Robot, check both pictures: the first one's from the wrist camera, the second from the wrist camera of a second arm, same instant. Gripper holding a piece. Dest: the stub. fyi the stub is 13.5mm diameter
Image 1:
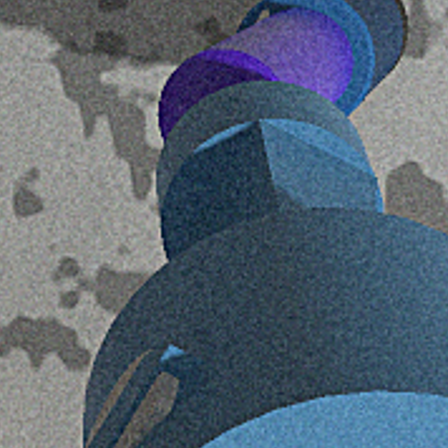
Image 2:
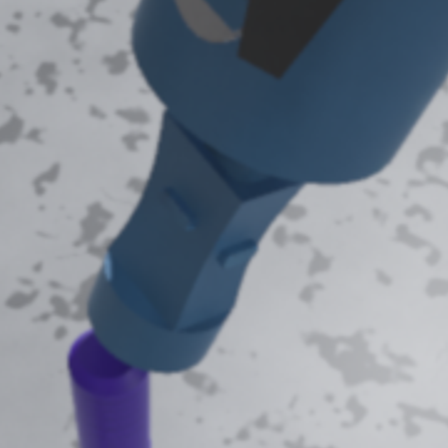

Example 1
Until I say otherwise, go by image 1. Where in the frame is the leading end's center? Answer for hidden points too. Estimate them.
(261, 178)
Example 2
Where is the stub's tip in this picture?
(219, 118)
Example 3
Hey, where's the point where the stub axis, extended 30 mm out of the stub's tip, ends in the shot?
(154, 166)
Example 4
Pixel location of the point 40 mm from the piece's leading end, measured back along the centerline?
(312, 393)
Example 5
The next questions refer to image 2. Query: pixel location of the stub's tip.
(108, 353)
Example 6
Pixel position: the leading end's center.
(149, 322)
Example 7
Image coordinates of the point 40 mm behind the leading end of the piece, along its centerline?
(255, 109)
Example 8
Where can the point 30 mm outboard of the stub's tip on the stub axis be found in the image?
(98, 227)
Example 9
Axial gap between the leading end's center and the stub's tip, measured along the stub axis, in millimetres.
4.6 mm
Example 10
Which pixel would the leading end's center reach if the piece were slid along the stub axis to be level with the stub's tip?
(149, 339)
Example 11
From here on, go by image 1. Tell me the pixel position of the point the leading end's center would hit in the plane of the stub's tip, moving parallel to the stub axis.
(269, 171)
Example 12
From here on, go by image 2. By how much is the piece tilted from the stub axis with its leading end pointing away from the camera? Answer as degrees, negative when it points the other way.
-7.2
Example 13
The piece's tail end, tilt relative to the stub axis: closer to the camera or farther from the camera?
farther
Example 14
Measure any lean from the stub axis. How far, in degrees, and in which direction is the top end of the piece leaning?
19.6° to the right
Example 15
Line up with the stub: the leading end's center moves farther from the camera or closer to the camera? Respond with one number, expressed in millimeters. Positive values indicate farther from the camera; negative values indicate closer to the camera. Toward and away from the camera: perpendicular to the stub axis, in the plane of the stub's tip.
-2.3
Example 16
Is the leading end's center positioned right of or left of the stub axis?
right
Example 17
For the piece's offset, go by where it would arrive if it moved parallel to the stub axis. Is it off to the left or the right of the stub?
right
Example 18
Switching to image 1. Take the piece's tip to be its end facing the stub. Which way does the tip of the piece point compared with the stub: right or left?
Left
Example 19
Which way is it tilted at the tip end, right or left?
left
